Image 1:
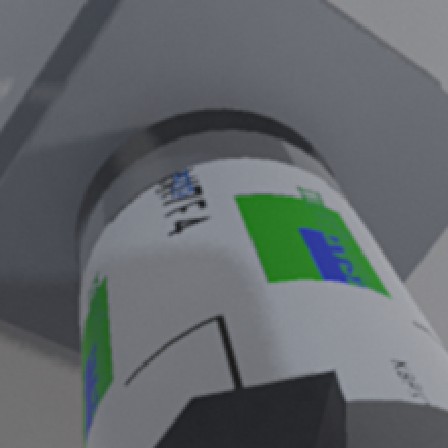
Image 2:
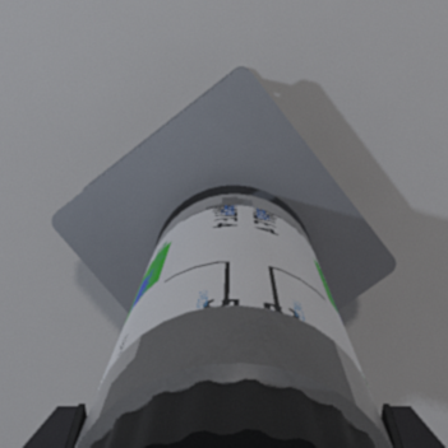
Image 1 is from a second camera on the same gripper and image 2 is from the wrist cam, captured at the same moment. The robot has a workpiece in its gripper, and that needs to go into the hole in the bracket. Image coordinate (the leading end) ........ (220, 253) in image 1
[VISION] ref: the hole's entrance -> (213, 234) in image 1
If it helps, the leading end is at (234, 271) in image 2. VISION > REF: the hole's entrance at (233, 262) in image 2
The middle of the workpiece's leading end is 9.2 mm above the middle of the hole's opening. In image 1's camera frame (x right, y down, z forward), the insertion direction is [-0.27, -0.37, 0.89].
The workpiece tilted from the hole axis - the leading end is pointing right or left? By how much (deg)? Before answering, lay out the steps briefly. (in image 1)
Leading end at (220, 253)
30 mm back along its center line: (244, 328)
If it were straight, that would be at (244, 328)
The difference has a component of 0.0 px left
At about 5.3 px/mm, that's 0.0 / 5.3 = 0.0 mm
Its rear end leans asin(0.0 / 30) = 0° that way
Answer: 0°
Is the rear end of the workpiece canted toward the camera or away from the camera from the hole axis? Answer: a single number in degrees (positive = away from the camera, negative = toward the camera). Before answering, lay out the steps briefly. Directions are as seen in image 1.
Leading end at (220, 253)
30 mm back along its center line: (244, 328)
If it were straight, that would be at (244, 328)
The difference has a component of 0.2 px away from the camera
At about 4.36 px/mm, that's 0.2 / 4.36 = 0.0 mm
Its rear end leans asin(0.0 / 30) = 0° that way
Answer: 0
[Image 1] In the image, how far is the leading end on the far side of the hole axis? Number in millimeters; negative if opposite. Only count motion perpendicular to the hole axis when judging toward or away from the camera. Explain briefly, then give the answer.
Image 1: leading end at (220, 253), hole at (213, 234)
Image 2: leading end at (234, 271), hole at (233, 262)
Let g be the gap along the axis, d the offset away from image 1's camera, and s the offset to the right in image 1
s ≈ 0.1 mm
In image 1 it looks 4.5 mm out along the axis: 0.48 g + 0.88 d = 4.5
In image 2 it looks 0.2 mm across the axis (right is positive): 1.0 d + 0.03 s = 0.2
Solving: g = 9.0 mm, d = 0.2 mm
Answer: 0.2
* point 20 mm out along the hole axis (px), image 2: (233, 283)
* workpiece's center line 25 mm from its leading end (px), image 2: (234, 300)
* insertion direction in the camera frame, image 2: [0.00, -0.18, 0.98]
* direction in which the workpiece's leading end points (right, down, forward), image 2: [0.00, -0.18, 0.98]
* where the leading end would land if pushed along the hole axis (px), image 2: (234, 262)
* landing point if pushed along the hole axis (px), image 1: (214, 234)
